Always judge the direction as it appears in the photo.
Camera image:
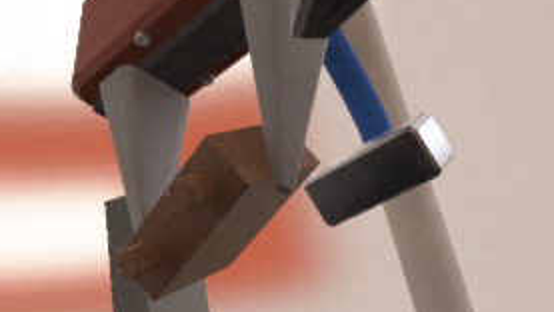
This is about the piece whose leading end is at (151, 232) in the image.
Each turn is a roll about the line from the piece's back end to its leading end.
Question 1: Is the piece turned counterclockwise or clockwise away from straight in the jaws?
Counterclockwise
